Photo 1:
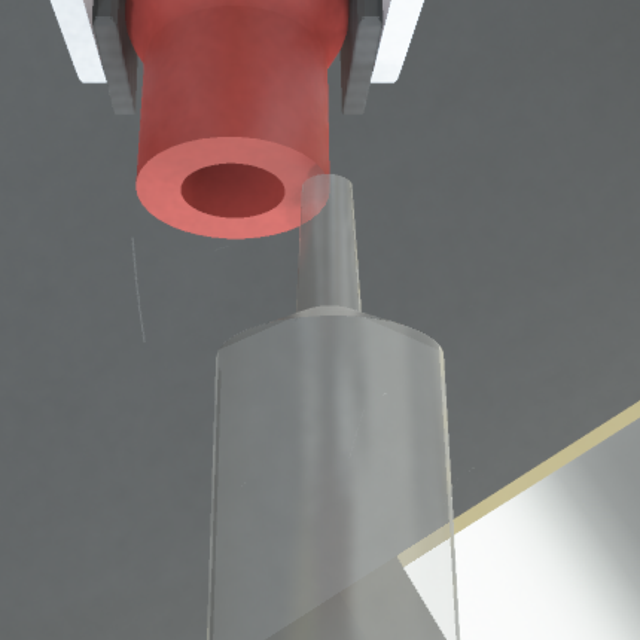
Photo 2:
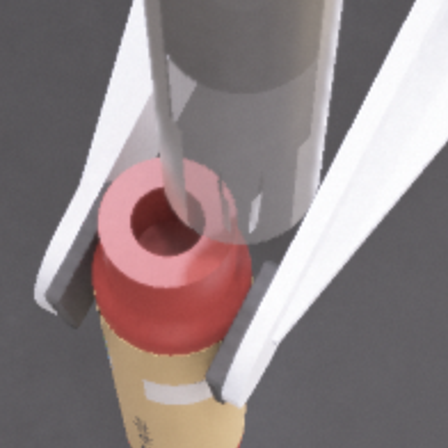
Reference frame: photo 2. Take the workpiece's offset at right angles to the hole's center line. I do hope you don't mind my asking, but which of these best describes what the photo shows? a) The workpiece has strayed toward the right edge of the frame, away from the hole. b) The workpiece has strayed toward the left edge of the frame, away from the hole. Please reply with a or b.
a

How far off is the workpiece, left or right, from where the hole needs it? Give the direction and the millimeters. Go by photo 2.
7.2 mm right

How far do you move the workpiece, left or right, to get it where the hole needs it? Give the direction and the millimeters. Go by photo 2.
7.2 mm left
